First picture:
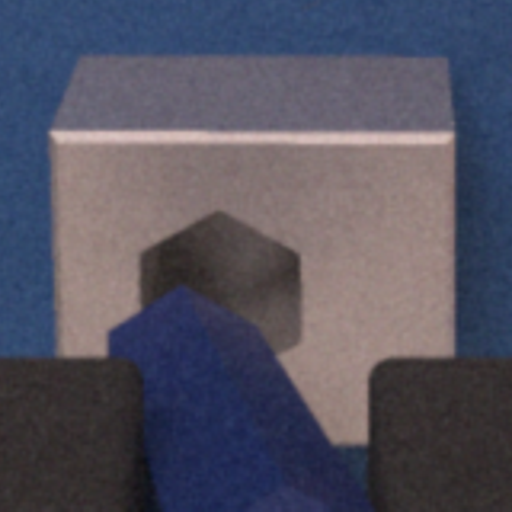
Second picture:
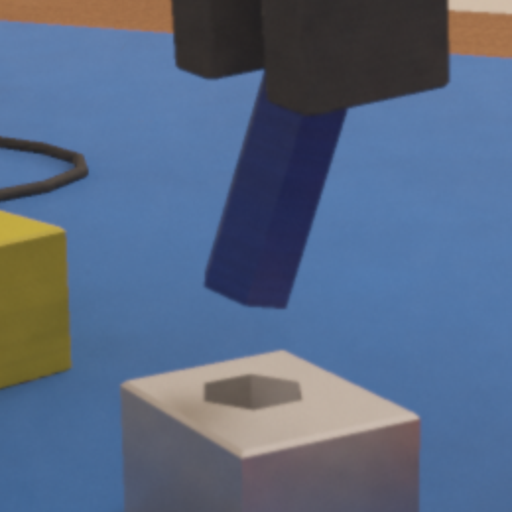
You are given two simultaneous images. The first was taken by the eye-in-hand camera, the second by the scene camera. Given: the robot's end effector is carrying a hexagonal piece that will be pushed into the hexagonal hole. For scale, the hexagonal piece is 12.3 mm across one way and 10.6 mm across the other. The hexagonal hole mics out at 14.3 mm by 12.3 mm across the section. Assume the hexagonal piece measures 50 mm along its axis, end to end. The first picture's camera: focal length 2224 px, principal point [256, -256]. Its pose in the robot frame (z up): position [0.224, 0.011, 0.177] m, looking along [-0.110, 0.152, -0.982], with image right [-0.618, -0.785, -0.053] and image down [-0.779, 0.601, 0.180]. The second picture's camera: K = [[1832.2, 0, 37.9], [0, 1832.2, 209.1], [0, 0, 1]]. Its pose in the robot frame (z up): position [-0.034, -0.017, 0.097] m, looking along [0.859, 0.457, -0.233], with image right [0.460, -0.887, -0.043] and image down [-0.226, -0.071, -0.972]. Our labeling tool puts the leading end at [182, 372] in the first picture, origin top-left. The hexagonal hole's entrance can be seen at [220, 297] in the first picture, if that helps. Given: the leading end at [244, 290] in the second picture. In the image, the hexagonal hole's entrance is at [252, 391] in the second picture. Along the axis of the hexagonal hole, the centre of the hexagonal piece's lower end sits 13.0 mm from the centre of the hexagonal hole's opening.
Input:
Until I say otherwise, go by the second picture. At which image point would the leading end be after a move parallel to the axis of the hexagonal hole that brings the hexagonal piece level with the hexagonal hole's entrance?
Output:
[246, 387]
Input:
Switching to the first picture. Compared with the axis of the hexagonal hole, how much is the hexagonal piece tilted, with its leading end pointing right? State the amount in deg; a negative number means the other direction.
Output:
-8.2
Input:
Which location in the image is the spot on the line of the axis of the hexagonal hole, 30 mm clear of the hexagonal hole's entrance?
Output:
[188, 500]
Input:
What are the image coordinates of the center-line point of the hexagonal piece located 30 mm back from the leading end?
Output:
[235, 493]
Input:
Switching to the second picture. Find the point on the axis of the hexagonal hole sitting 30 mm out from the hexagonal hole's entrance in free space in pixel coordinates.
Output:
[248, 162]
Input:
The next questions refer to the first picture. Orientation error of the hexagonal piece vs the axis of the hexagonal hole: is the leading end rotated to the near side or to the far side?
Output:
far side
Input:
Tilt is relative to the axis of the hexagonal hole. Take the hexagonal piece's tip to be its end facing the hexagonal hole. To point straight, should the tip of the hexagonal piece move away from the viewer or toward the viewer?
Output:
toward
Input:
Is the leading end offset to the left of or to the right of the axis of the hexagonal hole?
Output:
left
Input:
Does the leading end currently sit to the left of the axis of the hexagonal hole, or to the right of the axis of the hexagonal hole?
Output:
left
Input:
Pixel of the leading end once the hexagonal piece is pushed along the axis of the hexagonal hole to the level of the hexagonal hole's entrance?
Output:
[197, 294]
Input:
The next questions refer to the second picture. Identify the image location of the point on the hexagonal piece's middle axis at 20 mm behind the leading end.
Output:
[289, 143]
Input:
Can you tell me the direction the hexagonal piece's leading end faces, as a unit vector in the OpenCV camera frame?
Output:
[-0.24, 0.92, 0.30]
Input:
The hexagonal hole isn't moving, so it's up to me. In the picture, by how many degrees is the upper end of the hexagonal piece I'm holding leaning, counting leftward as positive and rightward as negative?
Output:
-16.8°
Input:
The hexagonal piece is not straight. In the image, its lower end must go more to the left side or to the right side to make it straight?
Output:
right
